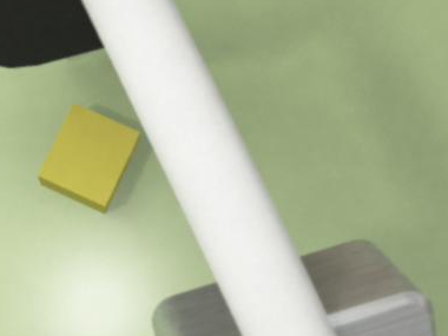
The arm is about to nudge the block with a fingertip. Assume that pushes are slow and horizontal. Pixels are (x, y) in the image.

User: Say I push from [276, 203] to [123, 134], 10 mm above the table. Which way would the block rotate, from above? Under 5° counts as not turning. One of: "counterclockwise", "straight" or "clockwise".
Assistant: counterclockwise
